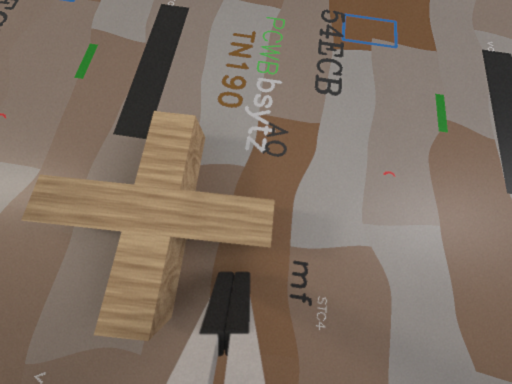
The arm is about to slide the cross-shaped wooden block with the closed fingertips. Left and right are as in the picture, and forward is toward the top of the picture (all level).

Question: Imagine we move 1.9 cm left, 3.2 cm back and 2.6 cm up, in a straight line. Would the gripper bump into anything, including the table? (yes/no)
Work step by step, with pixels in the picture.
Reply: Path of the gripper's tip: (234, 280) to (183, 372)
Height above the table: 0.9 cm to 3.5 cm
Nothing is in the way.
Answer: no
